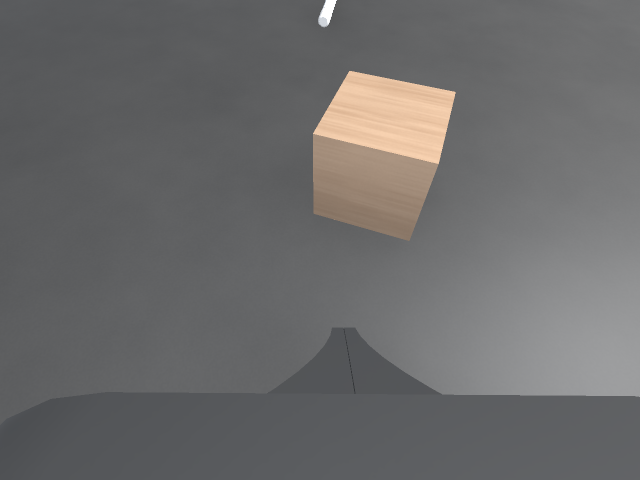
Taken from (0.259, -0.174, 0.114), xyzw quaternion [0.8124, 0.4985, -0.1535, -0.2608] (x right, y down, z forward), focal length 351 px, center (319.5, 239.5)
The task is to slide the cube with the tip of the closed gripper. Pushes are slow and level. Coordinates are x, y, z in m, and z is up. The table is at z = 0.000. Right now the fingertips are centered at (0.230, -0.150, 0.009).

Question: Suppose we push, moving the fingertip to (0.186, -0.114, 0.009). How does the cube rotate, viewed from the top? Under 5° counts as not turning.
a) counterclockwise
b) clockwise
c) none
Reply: c

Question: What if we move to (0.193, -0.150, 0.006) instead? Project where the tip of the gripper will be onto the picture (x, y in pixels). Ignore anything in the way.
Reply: (293, 255)
